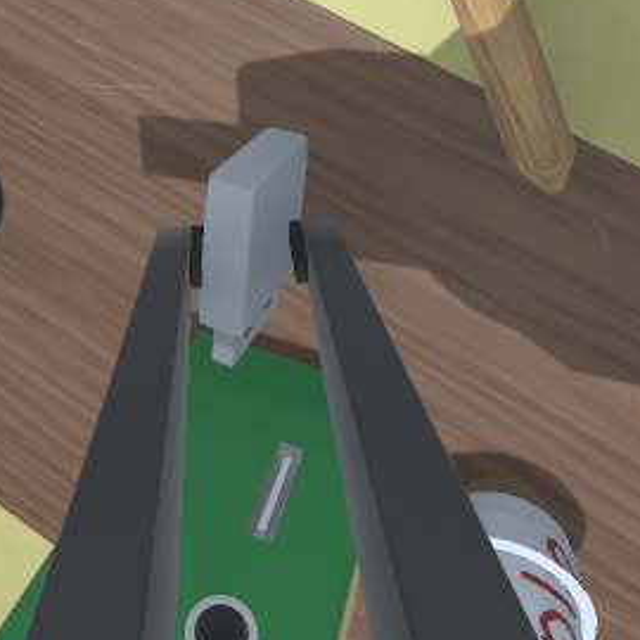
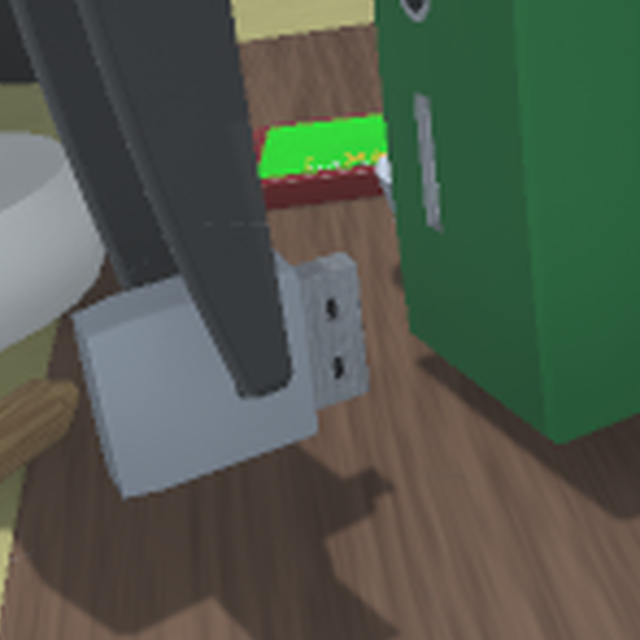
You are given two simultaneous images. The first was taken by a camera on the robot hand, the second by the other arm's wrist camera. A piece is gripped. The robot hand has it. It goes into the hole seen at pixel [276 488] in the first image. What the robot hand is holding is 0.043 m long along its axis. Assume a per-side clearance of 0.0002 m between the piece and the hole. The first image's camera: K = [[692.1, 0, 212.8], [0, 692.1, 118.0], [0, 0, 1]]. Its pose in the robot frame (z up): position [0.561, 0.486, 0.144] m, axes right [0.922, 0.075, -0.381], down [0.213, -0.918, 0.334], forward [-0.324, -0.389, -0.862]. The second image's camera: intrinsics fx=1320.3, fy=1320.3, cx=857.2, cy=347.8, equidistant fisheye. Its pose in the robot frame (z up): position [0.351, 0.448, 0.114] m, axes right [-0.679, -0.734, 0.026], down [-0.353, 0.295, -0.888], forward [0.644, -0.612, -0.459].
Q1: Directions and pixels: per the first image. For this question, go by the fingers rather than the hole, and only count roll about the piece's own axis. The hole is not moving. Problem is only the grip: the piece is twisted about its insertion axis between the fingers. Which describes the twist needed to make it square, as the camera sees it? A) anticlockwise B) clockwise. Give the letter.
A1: A
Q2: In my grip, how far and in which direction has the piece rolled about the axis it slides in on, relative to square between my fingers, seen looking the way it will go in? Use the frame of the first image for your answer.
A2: 28° clockwise
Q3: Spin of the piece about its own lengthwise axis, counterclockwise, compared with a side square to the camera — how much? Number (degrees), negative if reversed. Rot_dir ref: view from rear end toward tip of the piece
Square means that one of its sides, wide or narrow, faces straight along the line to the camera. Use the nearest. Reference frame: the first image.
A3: -22
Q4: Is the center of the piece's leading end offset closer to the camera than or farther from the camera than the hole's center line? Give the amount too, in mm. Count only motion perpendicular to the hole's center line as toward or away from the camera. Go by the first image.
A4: 19.7 mm farther
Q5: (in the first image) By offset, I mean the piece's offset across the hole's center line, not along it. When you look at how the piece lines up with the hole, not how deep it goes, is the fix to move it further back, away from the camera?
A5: No
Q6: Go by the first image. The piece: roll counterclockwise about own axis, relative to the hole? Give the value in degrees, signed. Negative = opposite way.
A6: -6
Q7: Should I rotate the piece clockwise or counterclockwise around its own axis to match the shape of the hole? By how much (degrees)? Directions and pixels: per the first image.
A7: 6 degrees counterclockwise
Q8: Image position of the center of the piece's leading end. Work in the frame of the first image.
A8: (245, 331)
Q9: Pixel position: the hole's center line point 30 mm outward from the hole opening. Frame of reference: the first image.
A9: (291, 372)
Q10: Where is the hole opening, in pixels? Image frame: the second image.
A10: (427, 163)
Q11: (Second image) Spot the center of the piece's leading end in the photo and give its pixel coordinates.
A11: (357, 322)
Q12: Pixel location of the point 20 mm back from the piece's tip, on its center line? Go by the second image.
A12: (238, 361)
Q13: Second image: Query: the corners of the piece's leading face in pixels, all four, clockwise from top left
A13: (344, 249), (357, 262), (370, 392), (357, 378)
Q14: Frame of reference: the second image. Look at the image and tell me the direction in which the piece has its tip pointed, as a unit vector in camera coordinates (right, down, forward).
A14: [0.72, -0.29, 0.63]
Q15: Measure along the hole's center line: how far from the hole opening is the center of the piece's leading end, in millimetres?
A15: 21.7 mm
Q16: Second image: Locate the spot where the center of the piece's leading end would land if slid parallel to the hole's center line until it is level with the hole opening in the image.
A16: (477, 283)
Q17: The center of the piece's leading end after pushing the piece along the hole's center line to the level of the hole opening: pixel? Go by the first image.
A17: (238, 407)
